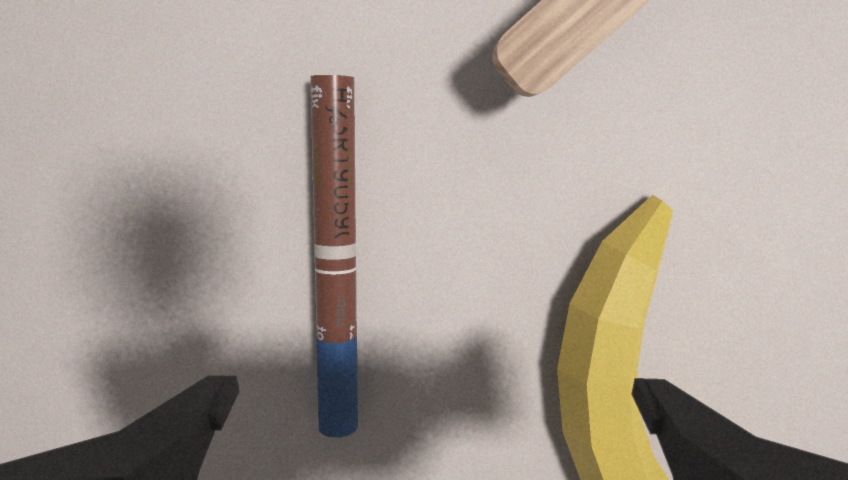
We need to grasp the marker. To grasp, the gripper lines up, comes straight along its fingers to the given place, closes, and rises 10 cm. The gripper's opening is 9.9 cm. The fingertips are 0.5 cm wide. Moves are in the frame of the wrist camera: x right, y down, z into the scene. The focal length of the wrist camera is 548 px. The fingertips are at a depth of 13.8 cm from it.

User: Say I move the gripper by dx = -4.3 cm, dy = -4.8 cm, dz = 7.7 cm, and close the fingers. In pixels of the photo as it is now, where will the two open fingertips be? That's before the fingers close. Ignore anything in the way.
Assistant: (196, 210) and (448, 211)

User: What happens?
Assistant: It's held firmly, and lifts cleanly.
